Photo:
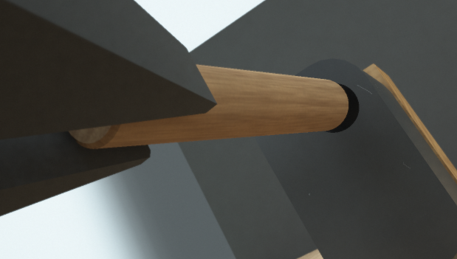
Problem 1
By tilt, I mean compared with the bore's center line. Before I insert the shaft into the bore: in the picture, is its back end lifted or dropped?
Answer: Dropped
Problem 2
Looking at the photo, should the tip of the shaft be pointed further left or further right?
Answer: It should be pointed further left.
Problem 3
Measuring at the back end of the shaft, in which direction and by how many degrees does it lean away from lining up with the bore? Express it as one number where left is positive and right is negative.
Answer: +8°
